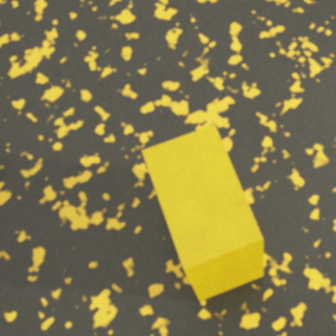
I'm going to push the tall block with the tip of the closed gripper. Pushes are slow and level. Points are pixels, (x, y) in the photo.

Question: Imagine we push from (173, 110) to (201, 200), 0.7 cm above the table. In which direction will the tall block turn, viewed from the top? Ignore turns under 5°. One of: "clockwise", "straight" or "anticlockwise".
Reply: straight

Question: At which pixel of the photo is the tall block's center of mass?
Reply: (207, 217)

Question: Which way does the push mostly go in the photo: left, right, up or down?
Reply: down
